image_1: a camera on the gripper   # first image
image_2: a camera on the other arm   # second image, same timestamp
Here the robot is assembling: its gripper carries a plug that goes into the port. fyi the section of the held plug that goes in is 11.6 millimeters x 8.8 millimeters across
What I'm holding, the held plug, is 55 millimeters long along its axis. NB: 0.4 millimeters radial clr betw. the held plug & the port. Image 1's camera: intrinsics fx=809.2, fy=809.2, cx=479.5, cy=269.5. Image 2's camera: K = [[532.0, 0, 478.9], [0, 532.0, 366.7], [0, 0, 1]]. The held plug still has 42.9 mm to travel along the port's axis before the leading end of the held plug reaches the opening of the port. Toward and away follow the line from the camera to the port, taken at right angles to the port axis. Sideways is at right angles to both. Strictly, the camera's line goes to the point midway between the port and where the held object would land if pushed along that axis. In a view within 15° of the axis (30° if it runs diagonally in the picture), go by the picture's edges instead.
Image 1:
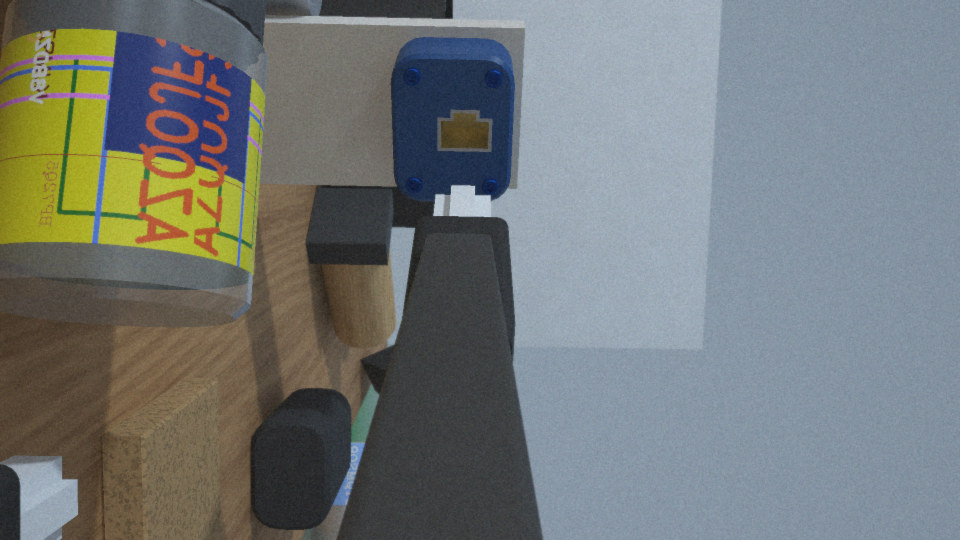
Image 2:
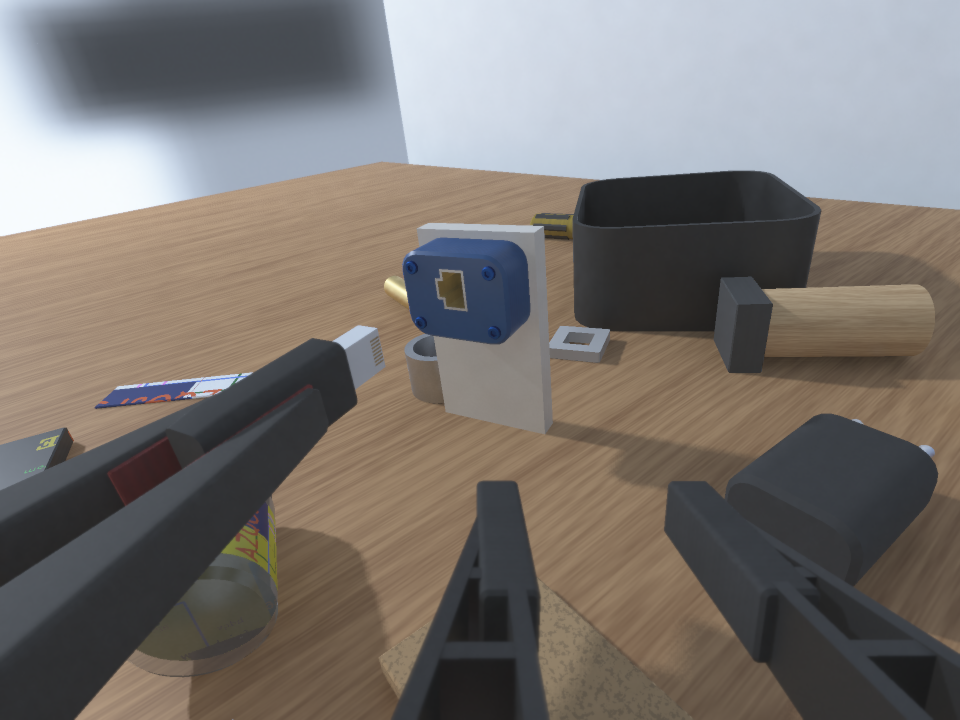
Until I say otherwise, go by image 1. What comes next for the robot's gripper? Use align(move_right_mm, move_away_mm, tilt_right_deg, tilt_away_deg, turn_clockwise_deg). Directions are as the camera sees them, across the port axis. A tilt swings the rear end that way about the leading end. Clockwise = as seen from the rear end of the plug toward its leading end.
align(-0.2, -0.2, 0, 0, 0)
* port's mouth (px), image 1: (464, 134)
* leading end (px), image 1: (462, 208)
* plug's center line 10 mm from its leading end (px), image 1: (462, 230)
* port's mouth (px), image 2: (453, 290)
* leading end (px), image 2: (372, 345)
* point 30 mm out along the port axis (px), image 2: (400, 327)
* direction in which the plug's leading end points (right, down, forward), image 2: [0.48, -0.46, 0.75]
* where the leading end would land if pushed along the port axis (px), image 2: (454, 289)
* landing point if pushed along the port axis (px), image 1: (465, 135)
